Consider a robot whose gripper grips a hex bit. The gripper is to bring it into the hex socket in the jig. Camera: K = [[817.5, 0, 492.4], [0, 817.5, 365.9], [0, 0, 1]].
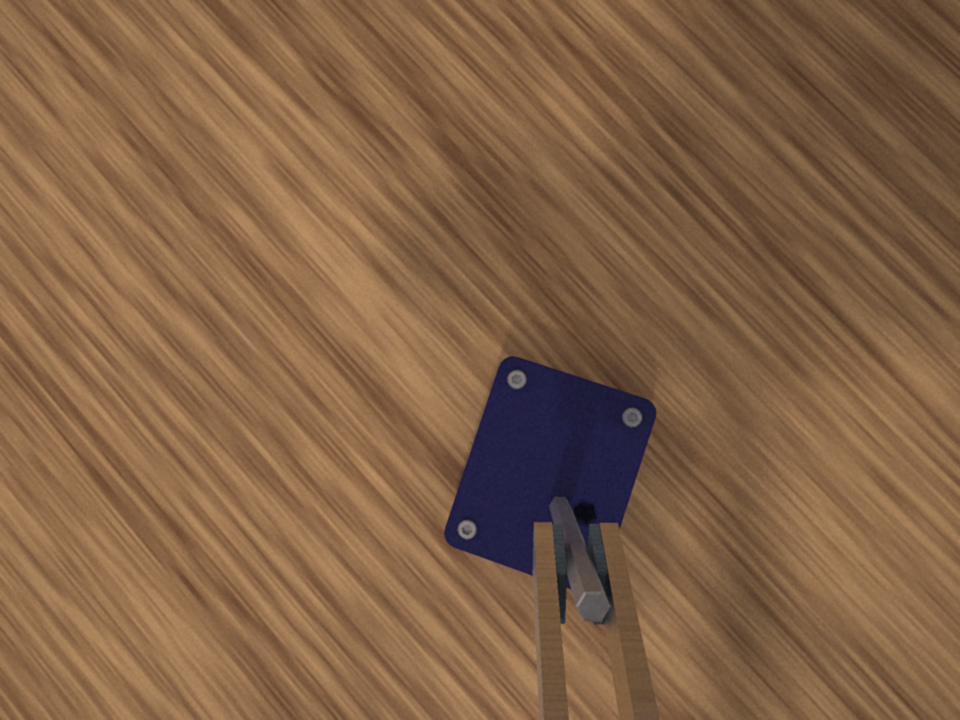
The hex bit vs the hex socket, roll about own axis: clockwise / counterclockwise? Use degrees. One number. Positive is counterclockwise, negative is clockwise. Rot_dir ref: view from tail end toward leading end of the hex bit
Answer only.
18
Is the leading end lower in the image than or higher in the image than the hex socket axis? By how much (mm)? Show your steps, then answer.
Leading end at [559, 505], hex socket at [584, 512]
Gap along the axis ≈ 1.6 mm
Pushed straight in, it lands at [559, 505]
Its miss has a component of 7.3 px up in the image
Scale that way ≈ 4.14 px/mm
Offset = 7.3 / 4.14 = 1.8 mm
=> 1.8 mm higher
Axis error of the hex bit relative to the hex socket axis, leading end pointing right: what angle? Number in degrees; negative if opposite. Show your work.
Leading end at [559, 505]
50 mm back along its center line: [578, 560]
If it were straight, that would be at [554, 531]
The difference has a component of 22.9 px right
At about 5.52 px/mm, that's 22.9 / 5.52 = 4.1 mm
Its tail end leans asin(4.1 / 50) = 5° that way, so its leading end points left
=> -5
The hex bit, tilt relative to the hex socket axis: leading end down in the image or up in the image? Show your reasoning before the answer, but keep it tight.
Leading end at [559, 505]
50 mm back along its center line: [578, 560]
If it were straight, that would be at [554, 531]
The difference has a component of 29.6 px down in the image
At about 5.58 px/mm, that's 29.6 / 5.58 = 5.3 mm
Its tail end leans asin(5.3 / 50) = 6° that way, so its leading end points up in the image
=> up
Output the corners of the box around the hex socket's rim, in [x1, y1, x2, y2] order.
[573, 501, 595, 523]
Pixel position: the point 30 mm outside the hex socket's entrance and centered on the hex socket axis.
[586, 527]
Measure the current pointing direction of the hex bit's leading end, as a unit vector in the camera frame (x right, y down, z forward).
[0.02, -0.03, 1.00]
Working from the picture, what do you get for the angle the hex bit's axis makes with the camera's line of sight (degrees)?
12
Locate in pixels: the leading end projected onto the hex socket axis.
[584, 513]
